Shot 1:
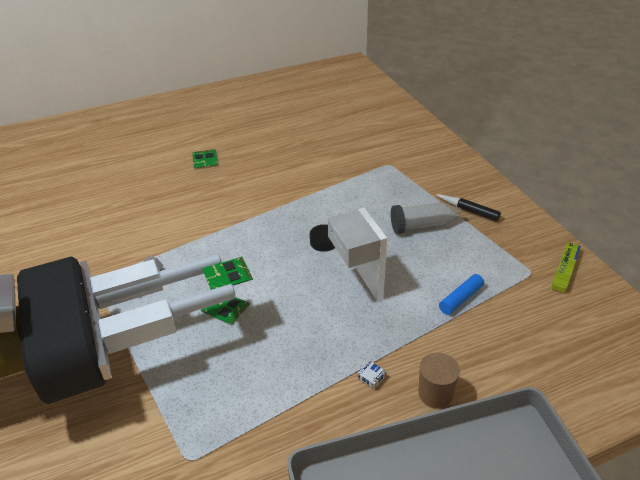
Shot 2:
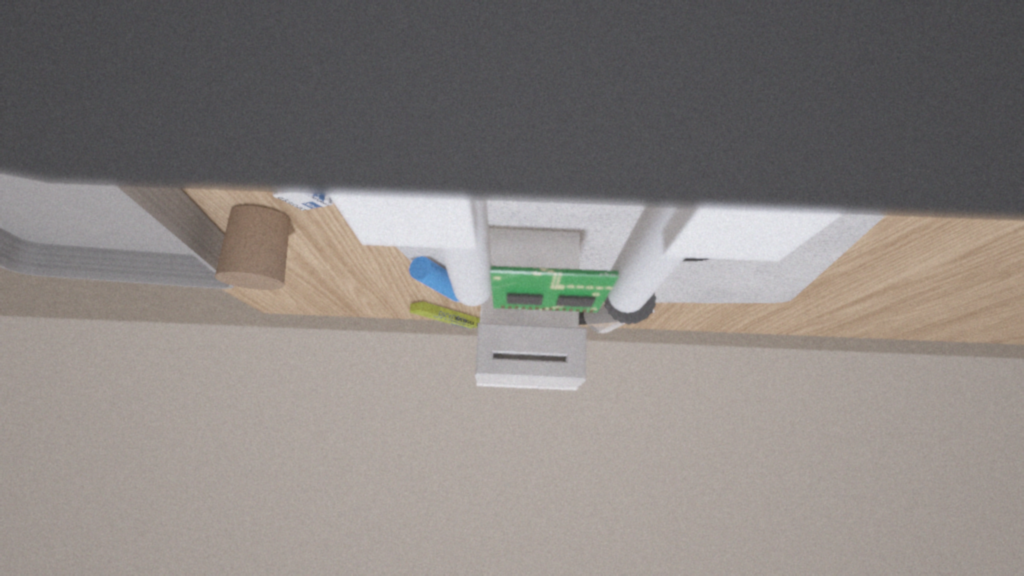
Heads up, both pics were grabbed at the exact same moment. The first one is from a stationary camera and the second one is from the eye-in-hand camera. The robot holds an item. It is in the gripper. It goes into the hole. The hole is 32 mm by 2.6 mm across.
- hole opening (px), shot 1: [337, 241]
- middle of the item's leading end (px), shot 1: [247, 267]
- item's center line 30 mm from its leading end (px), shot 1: [214, 277]
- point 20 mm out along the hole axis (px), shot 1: [317, 246]
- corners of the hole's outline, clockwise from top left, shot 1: [331, 229], [345, 250], [345, 252], [331, 231]
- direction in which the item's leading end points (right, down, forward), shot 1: [0.92, -0.28, 0.28]
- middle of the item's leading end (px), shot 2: [545, 308]
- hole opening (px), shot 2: [529, 356]
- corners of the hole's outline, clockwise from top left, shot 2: [493, 352], [566, 355], [566, 361], [492, 358]
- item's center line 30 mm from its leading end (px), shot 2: [552, 279]
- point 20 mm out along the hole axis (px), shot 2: [532, 349]
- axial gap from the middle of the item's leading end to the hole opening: 86.8 mm
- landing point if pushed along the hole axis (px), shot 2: [530, 354]
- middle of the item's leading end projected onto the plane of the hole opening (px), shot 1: [337, 241]
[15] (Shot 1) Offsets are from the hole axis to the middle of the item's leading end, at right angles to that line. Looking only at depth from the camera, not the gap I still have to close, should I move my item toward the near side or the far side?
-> Toward the near side.
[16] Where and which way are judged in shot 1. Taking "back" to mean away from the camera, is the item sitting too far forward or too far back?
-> too far back
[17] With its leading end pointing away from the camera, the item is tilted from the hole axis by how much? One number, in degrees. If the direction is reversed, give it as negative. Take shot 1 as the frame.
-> 0
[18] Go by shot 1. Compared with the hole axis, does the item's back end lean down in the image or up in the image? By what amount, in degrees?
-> down, 1 degree
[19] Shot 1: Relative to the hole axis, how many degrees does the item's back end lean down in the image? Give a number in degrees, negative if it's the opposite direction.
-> 1
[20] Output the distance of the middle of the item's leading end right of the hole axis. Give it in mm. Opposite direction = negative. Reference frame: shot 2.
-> 0.3
